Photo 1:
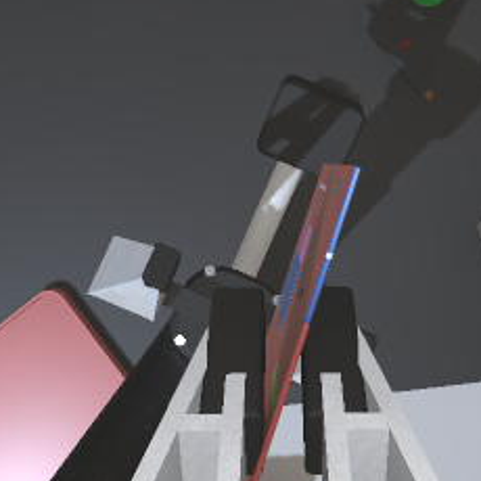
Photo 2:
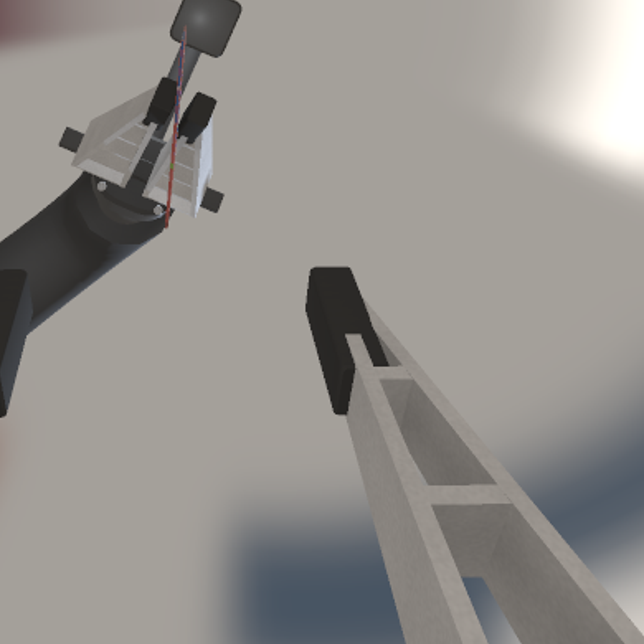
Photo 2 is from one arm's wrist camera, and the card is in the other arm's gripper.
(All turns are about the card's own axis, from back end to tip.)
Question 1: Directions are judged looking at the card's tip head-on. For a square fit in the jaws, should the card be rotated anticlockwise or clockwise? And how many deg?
clockwise, 19°
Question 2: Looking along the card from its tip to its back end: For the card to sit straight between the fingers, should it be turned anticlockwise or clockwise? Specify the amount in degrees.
clockwise, 19°
